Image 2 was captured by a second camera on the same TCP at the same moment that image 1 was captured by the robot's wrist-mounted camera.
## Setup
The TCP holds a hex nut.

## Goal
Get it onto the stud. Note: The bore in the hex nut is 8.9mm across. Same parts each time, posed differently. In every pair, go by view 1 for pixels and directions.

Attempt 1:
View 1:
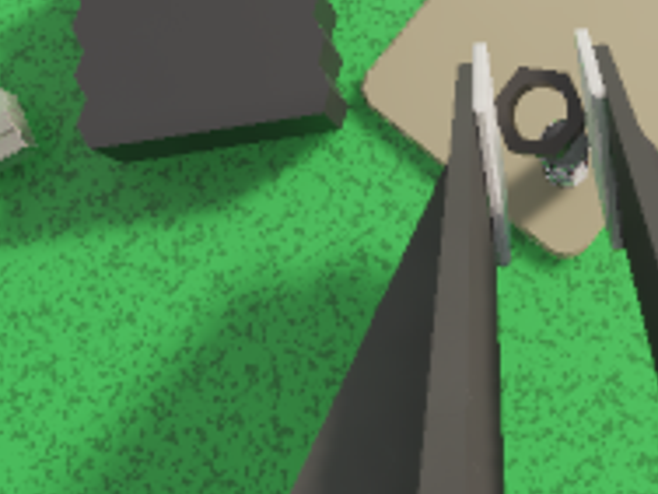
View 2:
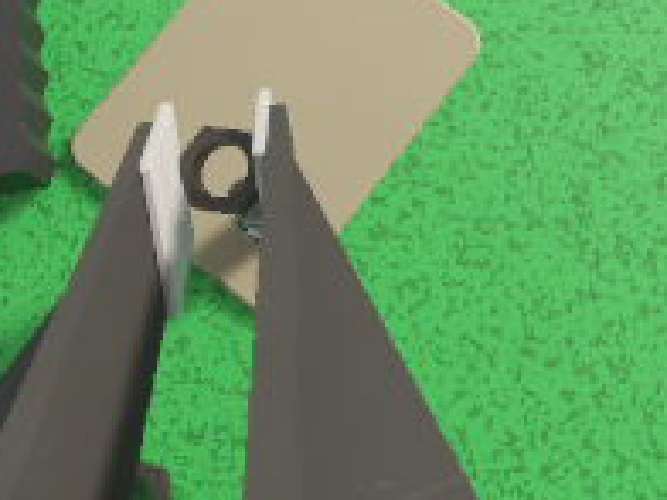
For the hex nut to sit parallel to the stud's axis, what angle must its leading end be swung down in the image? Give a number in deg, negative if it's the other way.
3
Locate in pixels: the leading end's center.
(542, 116)

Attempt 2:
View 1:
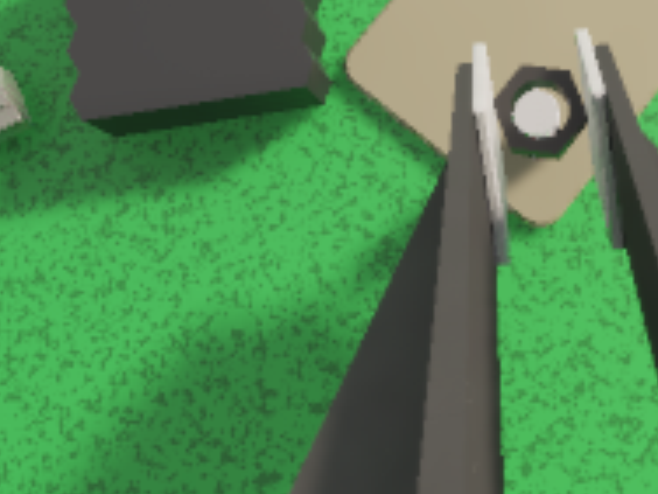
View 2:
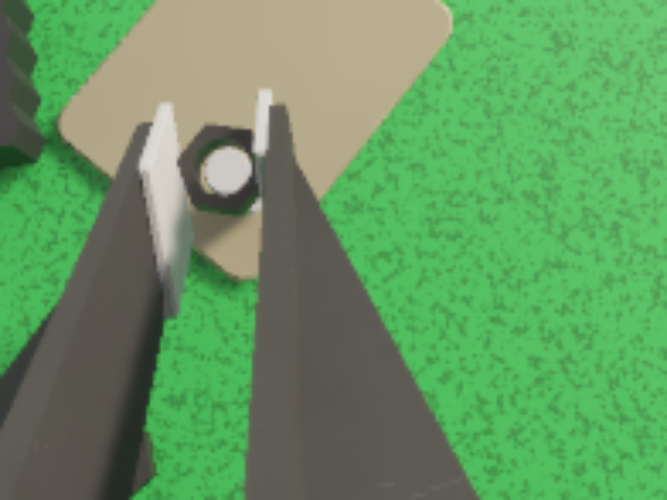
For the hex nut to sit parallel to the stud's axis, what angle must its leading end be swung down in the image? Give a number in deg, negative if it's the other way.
0
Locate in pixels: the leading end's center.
(541, 116)

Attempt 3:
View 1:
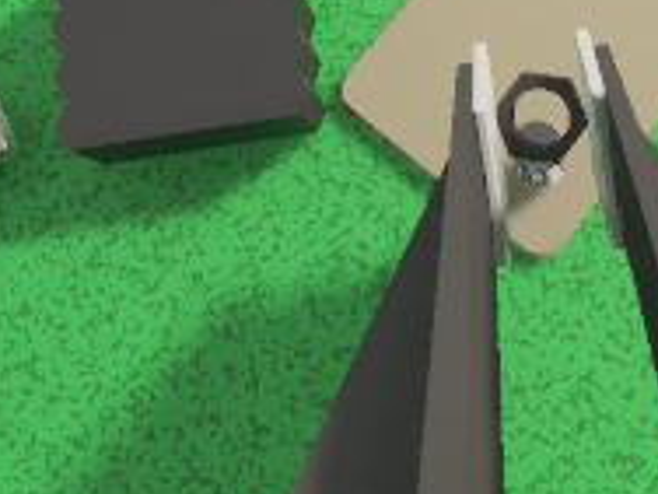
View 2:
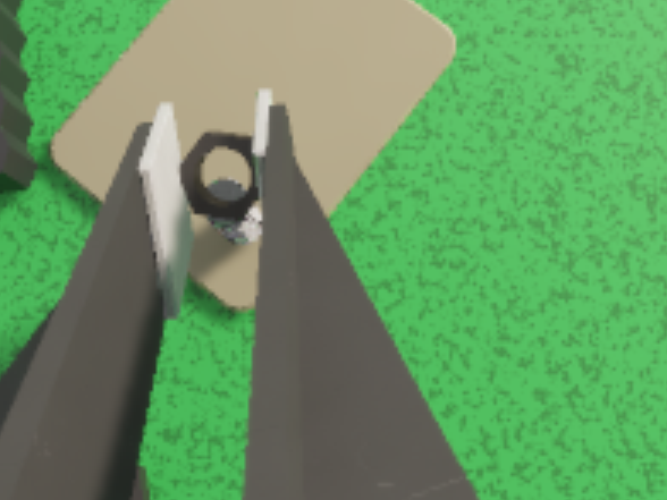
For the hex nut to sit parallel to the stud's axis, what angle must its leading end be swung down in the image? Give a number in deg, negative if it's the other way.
15
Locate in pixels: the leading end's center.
(542, 114)

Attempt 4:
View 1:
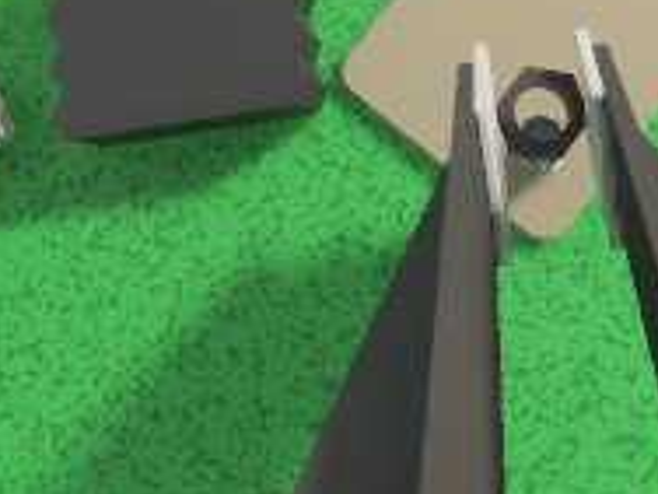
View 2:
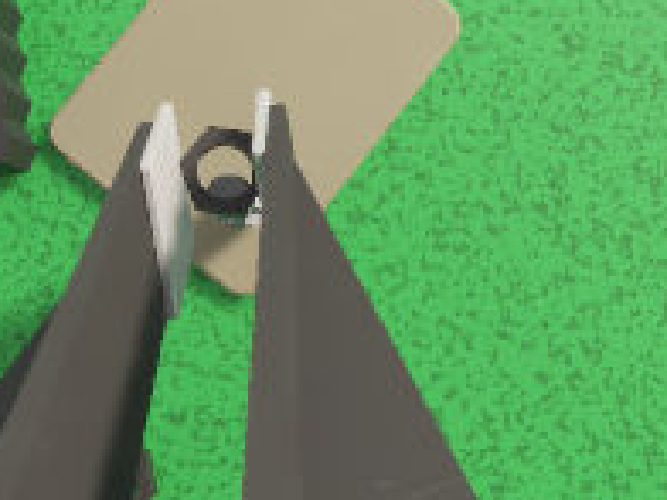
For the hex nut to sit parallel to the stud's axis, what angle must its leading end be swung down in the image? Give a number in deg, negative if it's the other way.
-1
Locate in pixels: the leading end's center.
(538, 116)
